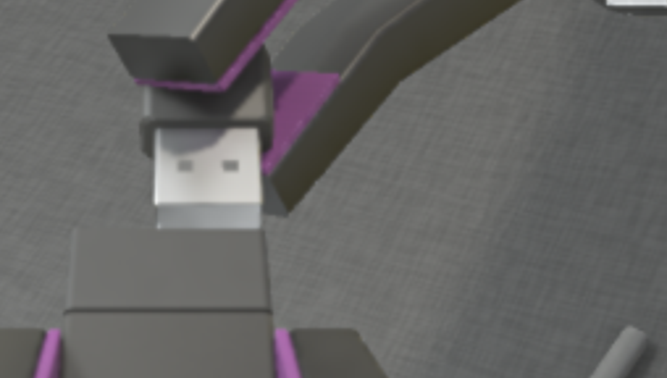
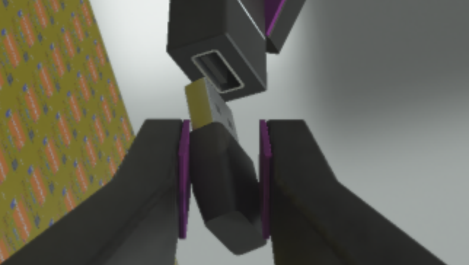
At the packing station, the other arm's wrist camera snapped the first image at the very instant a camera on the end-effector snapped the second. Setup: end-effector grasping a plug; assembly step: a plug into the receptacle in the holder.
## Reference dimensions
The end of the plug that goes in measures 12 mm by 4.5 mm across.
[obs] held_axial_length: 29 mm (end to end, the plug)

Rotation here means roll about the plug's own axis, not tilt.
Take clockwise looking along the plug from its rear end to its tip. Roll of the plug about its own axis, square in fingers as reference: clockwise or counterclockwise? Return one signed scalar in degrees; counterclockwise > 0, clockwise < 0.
+25

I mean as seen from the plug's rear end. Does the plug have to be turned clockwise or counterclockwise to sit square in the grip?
clockwise

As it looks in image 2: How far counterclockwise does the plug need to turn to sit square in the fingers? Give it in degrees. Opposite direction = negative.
-25

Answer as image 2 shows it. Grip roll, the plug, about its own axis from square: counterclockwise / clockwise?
counterclockwise
